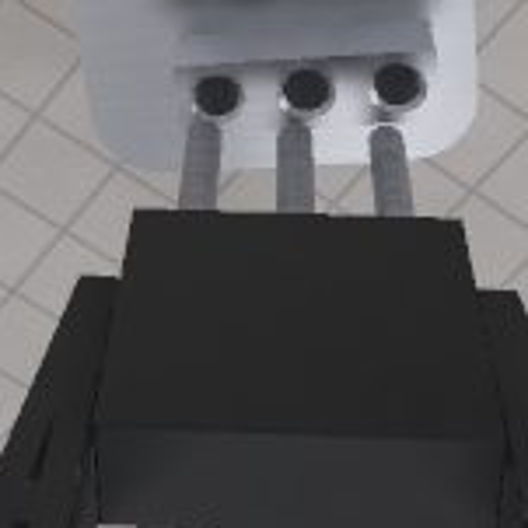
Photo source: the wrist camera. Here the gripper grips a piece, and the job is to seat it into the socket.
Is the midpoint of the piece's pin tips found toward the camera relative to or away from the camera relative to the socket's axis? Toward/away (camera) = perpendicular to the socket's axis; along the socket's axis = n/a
Away

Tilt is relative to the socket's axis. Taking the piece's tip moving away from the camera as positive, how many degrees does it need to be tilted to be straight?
2°

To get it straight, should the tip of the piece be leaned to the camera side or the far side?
Lean it 2° to the far side.

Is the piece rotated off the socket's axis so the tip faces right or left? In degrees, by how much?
0°

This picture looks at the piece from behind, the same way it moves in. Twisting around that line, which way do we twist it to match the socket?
Counterclockwise.

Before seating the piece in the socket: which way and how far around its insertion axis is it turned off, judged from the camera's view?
clockwise 6°

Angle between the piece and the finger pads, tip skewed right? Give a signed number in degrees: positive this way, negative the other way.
0

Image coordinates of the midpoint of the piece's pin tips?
(295, 137)

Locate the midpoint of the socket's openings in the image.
(306, 93)

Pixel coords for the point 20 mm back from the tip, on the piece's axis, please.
(295, 262)

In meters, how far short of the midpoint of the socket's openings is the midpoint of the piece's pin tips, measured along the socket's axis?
0.0012 m

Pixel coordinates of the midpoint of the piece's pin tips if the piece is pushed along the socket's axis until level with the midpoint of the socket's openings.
(295, 131)

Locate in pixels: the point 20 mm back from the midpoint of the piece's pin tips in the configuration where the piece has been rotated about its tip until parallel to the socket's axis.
(295, 257)
